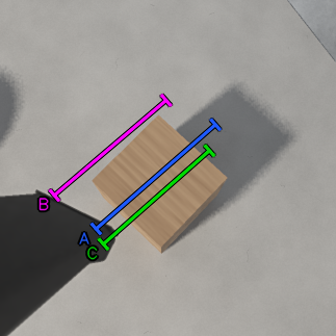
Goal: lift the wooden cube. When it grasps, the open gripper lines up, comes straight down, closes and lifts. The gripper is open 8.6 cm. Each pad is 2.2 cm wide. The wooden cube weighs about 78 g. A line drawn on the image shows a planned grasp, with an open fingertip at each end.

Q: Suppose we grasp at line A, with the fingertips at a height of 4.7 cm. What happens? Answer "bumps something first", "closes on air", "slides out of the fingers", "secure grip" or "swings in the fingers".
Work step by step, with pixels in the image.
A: Open fingertips: (96, 228) and (215, 124)
Way in: clear.
The fingers overlap it by 0.4 cm from their tips.
Width at the pads: 5.1 cm
Once gripped, the pads press on it head-on.
Weight: about 78 g
Center of mass: (160, 188), 0.3 cm horizontally from the middle of where it's gripped
The pads can hold that.
Answer: secure grip
